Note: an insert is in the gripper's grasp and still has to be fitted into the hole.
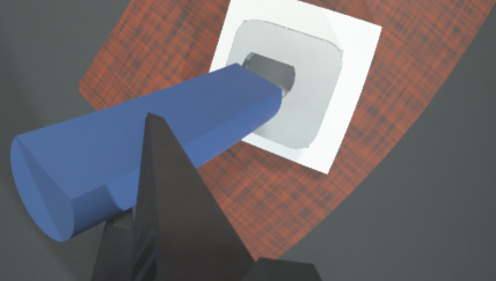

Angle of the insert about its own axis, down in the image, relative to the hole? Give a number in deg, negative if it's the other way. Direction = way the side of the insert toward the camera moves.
7

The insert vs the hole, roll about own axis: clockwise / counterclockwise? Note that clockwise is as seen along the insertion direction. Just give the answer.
Clockwise

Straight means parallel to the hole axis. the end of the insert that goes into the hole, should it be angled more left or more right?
left

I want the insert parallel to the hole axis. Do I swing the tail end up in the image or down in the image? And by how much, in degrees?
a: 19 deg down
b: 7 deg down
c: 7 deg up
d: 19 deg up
c

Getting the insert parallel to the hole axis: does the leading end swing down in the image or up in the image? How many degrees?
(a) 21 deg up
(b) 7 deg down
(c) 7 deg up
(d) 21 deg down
b

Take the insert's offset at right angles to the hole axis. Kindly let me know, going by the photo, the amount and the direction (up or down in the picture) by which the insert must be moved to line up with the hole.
Up, 5 mm
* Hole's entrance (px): [267, 74]
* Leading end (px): [251, 91]
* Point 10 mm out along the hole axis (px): [264, 76]
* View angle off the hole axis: 12 deg

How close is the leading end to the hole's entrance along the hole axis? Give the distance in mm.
Hard to tell when looking along the axis: about 42 to 70 mm. A side view would help.
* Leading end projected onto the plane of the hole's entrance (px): [266, 82]
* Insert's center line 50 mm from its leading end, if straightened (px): [227, 107]
